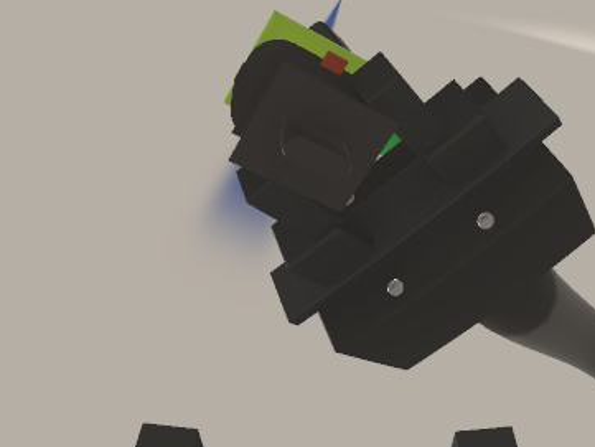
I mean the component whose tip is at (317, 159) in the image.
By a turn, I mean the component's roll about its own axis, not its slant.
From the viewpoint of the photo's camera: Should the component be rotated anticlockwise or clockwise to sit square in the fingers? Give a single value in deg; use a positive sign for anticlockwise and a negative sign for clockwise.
-19
